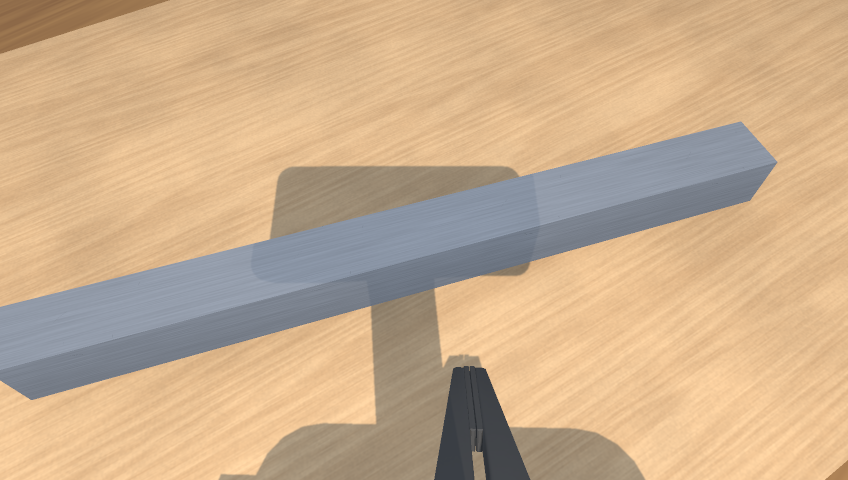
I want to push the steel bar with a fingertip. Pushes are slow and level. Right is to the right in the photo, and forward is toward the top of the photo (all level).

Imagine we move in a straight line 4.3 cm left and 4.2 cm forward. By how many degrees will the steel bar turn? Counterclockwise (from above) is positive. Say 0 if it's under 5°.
-14
